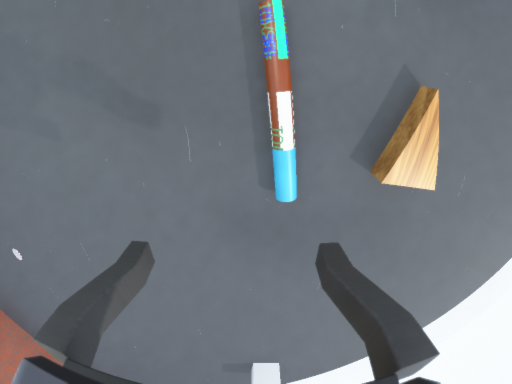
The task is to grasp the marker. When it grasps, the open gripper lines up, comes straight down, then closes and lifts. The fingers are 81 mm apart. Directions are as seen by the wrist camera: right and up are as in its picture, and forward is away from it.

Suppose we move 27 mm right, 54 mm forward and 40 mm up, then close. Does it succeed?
No.

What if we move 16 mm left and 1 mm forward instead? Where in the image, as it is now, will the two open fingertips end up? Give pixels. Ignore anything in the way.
(126, 250) and (284, 255)

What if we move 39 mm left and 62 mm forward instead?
(140, 230) and (242, 232)

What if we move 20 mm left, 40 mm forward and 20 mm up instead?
(148, 207) and (270, 208)

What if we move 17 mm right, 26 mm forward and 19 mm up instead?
(195, 211) and (334, 211)

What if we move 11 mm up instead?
(150, 230) and (318, 231)

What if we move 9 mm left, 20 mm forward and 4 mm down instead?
(153, 250) and (293, 252)

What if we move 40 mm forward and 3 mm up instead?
(177, 234) and (301, 234)

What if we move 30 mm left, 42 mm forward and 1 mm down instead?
(139, 236) and (254, 240)
